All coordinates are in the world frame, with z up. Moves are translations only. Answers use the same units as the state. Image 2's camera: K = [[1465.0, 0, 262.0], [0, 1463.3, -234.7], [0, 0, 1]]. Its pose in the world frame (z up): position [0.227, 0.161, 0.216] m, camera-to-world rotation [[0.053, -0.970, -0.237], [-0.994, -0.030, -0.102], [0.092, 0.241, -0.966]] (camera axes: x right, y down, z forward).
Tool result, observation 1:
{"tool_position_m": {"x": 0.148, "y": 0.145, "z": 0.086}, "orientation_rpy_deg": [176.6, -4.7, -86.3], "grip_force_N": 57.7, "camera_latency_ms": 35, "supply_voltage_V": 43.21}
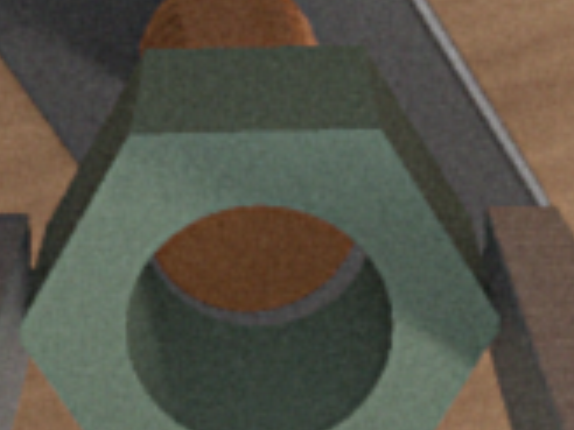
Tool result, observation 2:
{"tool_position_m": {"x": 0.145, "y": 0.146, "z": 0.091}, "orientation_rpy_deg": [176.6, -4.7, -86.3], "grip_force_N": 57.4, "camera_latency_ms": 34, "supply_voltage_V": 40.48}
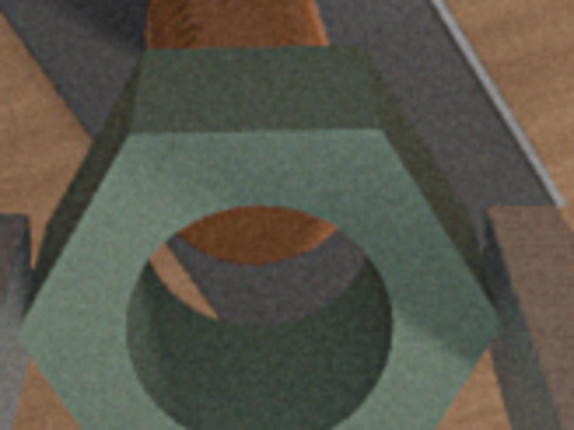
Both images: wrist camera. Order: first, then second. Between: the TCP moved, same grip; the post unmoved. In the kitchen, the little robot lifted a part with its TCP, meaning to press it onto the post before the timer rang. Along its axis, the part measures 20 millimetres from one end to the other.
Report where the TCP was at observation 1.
{"x": 0.148, "y": 0.145, "z": 0.086}

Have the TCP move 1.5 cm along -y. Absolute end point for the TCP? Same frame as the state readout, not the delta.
{"x": 0.145, "y": 0.131, "z": 0.091}

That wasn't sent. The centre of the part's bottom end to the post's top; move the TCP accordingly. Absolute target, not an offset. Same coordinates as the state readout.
{"x": 0.145, "y": 0.145, "z": 0.082}
